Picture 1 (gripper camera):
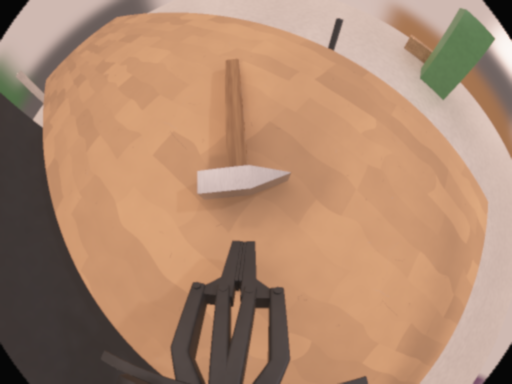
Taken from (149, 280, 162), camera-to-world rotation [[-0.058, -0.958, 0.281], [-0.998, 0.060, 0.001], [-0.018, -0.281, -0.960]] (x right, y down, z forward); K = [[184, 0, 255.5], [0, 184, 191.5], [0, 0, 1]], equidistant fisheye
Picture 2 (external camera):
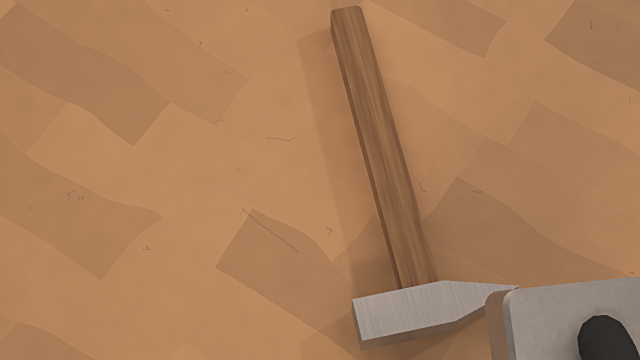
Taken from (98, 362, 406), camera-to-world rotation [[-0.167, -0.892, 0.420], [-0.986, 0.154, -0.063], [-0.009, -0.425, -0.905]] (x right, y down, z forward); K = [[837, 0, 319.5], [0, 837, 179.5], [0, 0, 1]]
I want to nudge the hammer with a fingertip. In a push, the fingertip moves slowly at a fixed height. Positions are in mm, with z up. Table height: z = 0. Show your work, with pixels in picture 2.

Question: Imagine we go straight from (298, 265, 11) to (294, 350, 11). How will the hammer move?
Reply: Center of mass: (415, 289)
Path: (442, 133) to (287, 162)
Looking along the push, its line passes 81 mm right of the center of mass.
Pushing on the right turns it counterclockwise.
Answer: It slides, and turns counterclockwise by about 40° (seen from above).
